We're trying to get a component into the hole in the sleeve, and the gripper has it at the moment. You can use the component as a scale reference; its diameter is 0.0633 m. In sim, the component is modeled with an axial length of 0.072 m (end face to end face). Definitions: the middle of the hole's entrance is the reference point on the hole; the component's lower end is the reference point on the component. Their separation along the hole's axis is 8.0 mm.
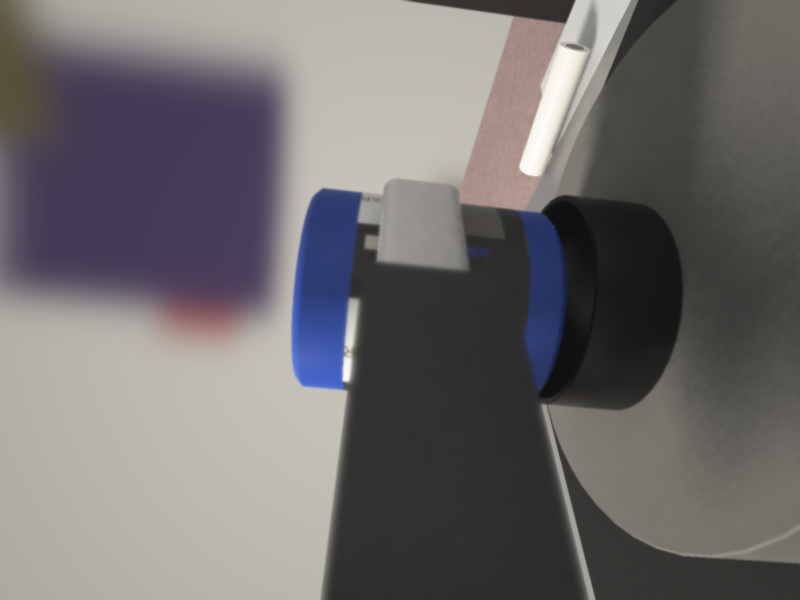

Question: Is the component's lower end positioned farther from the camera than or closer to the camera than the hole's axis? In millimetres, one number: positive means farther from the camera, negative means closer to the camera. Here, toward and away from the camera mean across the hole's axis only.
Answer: -5.3
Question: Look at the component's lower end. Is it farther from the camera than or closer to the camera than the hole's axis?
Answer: Closer
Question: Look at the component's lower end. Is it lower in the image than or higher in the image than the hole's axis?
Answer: Lower
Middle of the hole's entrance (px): (545, 299)
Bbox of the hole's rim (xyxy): [513, 201, 594, 398]
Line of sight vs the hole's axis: 69°
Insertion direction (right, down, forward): [0.99, 0.10, 0.06]
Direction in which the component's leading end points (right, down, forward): [0.99, 0.10, 0.06]
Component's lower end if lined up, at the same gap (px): (523, 297)
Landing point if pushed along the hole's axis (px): (550, 311)
